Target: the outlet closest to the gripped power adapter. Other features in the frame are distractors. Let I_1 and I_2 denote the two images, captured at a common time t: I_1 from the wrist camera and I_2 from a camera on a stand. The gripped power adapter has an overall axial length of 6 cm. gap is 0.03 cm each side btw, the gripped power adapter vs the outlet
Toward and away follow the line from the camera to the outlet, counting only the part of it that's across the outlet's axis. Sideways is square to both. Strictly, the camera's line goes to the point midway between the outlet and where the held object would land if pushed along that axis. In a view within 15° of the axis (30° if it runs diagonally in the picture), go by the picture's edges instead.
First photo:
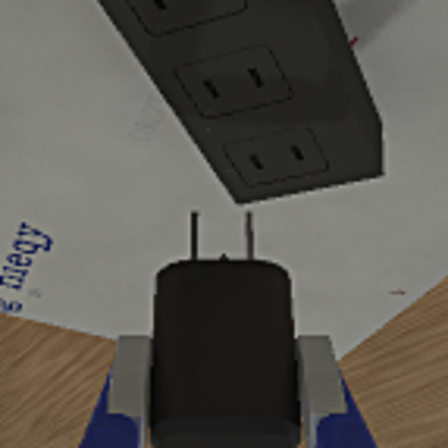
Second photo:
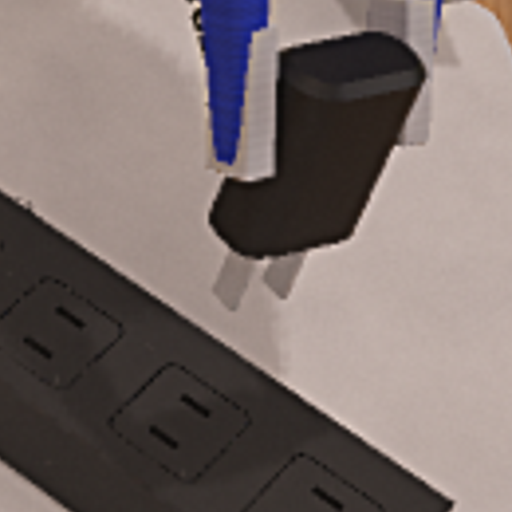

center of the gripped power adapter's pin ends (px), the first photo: (221, 219)
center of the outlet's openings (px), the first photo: (233, 83)
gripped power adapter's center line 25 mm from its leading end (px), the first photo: (223, 303)
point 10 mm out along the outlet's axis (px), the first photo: (231, 112)
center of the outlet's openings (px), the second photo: (180, 421)
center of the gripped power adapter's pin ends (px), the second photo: (248, 296)
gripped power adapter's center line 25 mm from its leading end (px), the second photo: (290, 201)
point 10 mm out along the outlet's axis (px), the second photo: (195, 393)
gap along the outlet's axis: 43.1 mm
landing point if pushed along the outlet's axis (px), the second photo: (178, 424)
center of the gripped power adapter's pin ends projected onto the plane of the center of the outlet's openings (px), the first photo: (231, 84)
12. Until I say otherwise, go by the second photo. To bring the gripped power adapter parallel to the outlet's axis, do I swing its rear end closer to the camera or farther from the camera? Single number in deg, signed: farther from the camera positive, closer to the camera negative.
-7
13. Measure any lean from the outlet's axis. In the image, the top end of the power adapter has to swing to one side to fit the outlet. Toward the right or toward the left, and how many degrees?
Toward the right, 4°
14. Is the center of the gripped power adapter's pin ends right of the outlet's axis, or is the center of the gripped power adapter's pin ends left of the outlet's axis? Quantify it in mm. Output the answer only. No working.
0.0 mm
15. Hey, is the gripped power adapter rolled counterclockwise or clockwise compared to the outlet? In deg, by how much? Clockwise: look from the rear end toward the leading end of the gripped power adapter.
24° clockwise
